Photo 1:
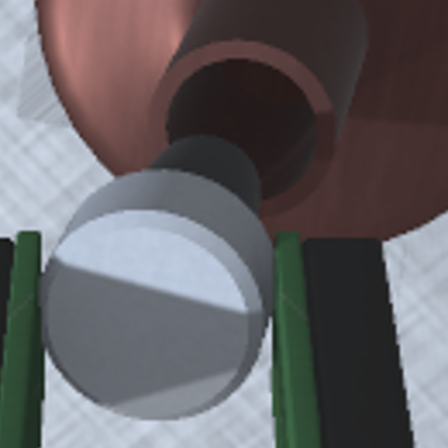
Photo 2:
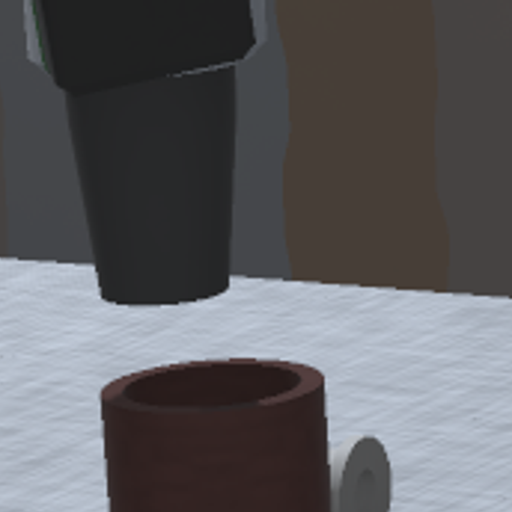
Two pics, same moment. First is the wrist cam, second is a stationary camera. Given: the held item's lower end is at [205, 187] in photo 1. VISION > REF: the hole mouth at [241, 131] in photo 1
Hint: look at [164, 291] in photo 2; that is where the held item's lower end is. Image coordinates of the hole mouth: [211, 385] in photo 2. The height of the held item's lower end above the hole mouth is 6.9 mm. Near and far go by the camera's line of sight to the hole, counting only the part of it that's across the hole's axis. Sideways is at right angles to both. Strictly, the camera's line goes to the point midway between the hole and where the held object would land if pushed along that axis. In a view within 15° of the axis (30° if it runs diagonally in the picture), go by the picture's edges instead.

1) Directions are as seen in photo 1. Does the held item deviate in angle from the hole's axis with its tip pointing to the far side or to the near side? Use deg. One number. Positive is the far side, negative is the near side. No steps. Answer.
0
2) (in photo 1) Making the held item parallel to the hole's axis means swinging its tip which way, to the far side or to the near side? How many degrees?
0°
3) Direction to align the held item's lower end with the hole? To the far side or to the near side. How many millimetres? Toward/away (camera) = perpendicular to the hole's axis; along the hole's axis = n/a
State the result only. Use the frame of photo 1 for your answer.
near side, 3.2 mm
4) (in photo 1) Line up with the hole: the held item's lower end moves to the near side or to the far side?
near side
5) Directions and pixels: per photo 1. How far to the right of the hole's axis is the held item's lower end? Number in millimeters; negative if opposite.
-1.0
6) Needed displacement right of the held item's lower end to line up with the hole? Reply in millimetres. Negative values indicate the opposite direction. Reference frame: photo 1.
1.0
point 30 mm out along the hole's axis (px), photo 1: [183, 271]
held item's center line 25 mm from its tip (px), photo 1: [151, 311]
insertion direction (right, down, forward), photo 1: [0.16, -0.36, 0.92]
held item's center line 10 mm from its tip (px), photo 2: [155, 155]
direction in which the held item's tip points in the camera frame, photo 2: [0.09, 0.95, 0.30]
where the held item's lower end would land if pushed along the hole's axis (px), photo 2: [171, 383]
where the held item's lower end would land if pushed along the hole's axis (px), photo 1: [217, 158]
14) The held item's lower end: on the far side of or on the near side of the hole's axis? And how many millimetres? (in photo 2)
far side, 1.6 mm
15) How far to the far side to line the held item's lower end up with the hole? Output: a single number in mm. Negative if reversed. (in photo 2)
-1.6
